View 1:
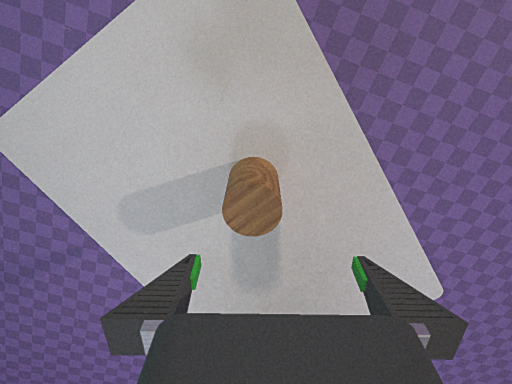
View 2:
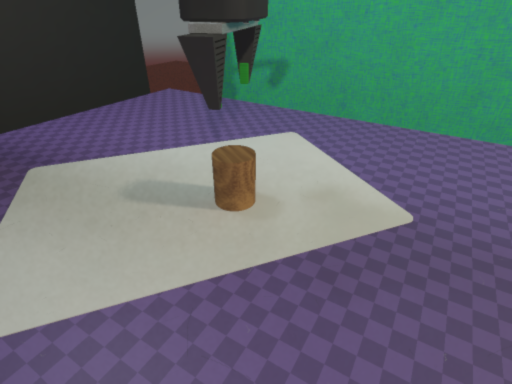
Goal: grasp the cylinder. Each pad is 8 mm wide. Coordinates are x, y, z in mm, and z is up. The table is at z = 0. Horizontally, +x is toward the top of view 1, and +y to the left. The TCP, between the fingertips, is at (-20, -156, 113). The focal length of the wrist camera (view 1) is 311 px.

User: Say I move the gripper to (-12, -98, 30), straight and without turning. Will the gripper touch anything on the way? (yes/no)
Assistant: yes

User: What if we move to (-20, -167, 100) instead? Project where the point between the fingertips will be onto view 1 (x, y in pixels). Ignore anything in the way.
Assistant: (295, 246)

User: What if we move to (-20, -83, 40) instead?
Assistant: (172, 196)

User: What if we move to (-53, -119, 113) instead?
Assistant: (210, 306)

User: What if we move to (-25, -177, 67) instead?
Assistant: (304, 223)

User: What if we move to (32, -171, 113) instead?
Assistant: (312, 169)

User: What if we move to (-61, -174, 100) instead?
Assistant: (302, 300)

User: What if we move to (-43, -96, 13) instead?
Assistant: (199, 206)

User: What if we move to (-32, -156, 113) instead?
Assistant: (275, 279)
